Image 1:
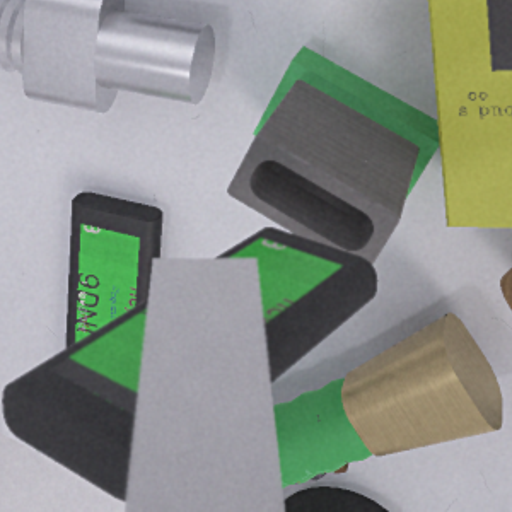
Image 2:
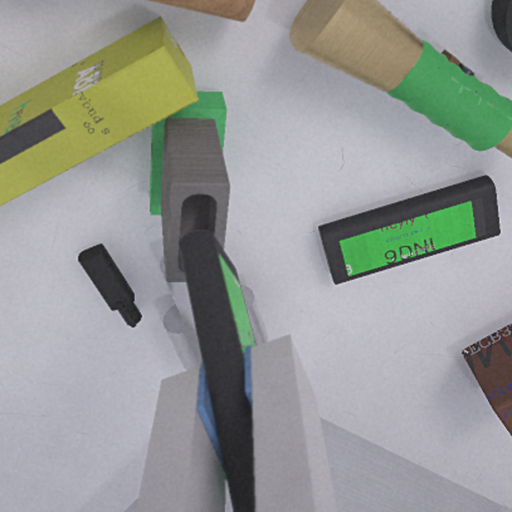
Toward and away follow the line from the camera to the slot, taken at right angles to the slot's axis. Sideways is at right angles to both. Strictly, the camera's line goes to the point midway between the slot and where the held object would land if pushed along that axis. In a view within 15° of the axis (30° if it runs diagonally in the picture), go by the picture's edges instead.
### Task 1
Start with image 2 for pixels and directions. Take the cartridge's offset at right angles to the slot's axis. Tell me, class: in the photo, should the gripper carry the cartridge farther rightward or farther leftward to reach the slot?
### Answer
It should carry it farther leftward.
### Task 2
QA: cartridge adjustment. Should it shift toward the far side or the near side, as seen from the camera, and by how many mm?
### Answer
Far side, 4.6 mm
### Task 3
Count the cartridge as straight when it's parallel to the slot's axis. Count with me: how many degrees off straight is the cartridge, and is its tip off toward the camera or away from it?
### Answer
20 degrees, toward the camera.
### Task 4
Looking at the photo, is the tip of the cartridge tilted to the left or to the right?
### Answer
To the left.
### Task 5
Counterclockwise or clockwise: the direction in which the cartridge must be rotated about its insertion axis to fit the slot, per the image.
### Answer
clockwise
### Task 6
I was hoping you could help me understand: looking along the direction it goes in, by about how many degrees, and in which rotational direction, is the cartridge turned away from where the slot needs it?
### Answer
26° counterclockwise
